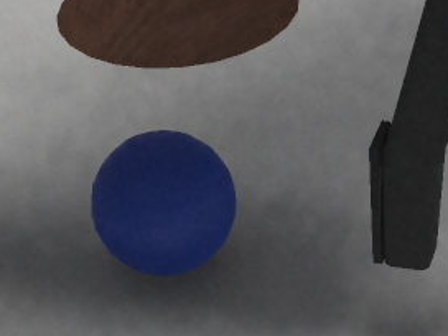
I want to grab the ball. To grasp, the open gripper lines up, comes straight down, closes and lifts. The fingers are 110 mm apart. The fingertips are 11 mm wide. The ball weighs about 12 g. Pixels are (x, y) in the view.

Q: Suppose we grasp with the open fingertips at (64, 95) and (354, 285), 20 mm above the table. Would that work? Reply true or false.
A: true
